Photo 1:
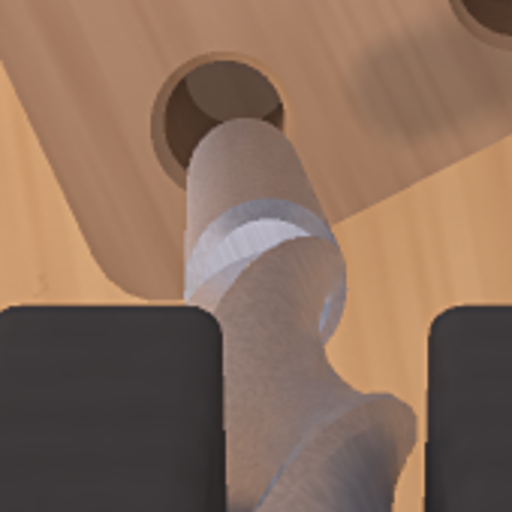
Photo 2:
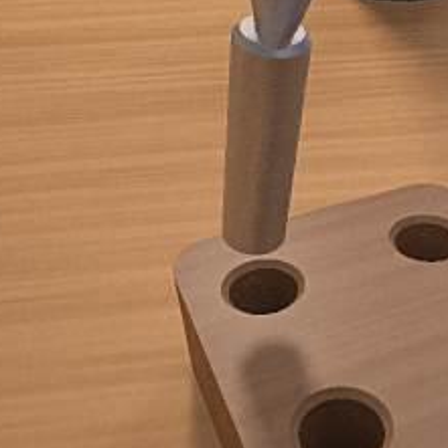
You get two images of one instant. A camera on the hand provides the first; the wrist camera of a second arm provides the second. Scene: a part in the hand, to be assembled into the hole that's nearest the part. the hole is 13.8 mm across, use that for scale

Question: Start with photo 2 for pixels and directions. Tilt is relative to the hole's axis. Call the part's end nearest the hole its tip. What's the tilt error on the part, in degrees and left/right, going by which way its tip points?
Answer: 8° left
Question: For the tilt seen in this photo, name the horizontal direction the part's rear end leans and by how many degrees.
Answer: Right, 8°
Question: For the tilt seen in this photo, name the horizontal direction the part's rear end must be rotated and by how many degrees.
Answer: Left, 8°
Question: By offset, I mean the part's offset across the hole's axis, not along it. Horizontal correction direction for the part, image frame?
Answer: right
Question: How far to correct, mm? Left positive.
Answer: -1 mm
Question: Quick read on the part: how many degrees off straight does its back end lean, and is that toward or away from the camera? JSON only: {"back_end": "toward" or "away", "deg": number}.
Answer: {"back_end": "toward", "deg": 8}
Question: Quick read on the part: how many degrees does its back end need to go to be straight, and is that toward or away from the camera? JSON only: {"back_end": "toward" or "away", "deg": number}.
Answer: {"back_end": "away", "deg": 8}
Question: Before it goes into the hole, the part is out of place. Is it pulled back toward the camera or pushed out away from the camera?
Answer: Pulled back
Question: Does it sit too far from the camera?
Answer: No.
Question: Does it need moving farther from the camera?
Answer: Yes.
